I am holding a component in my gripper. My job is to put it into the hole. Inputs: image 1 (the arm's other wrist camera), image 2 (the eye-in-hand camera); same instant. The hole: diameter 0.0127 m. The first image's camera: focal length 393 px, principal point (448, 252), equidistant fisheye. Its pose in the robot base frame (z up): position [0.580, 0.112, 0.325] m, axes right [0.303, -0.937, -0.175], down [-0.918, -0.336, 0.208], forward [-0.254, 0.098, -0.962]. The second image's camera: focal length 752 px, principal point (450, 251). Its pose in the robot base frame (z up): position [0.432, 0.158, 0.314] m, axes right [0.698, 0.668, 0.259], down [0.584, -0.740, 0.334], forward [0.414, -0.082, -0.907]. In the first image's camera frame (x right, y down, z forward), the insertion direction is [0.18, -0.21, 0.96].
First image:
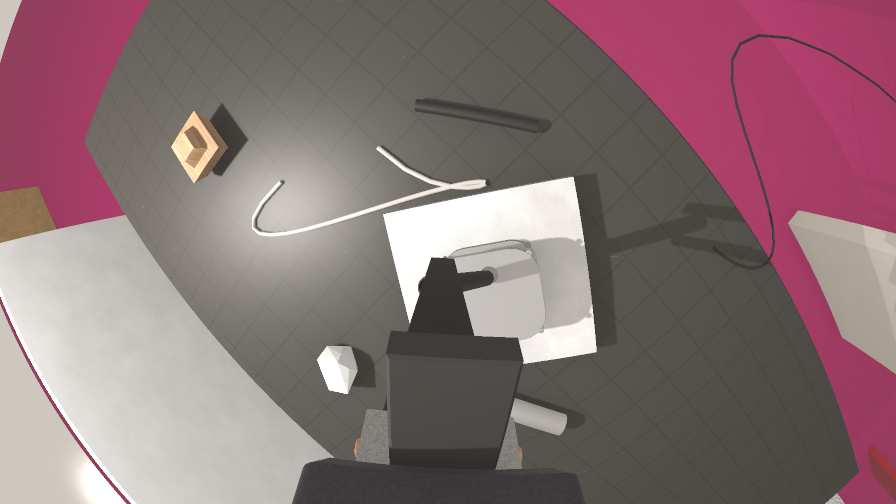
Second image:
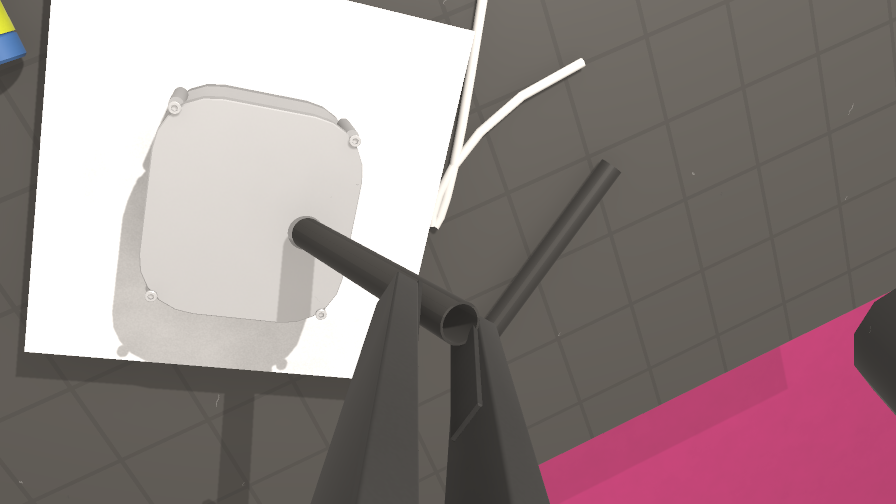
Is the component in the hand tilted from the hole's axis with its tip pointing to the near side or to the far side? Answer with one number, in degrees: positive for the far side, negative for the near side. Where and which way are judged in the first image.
10
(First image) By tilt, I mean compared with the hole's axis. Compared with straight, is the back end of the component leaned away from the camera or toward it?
Toward the camera
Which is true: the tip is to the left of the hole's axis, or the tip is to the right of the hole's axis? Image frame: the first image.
left
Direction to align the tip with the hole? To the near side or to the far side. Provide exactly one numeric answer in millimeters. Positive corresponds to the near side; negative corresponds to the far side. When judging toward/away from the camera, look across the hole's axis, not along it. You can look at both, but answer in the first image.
1.1
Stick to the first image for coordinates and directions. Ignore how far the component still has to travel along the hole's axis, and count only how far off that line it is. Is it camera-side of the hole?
No.
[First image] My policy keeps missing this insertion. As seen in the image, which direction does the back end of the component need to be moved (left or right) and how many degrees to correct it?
Right, 13 degrees
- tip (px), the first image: (486, 278)
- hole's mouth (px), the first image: (489, 274)
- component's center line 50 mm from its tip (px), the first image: (463, 281)
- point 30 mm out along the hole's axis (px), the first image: (485, 287)
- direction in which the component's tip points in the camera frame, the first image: [0.35, 0.02, 0.94]
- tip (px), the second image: (307, 233)
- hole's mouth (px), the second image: (305, 232)
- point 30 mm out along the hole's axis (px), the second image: (313, 262)
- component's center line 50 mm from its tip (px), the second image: (368, 269)
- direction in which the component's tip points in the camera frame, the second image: [-0.51, -0.23, 0.83]
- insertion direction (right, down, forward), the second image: [-0.26, -0.33, 0.91]
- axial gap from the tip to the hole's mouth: 5.8 mm
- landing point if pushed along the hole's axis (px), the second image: (305, 228)
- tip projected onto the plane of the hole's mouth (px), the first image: (486, 275)
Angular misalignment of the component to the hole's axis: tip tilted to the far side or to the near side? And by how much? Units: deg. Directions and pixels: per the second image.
far side, 1°
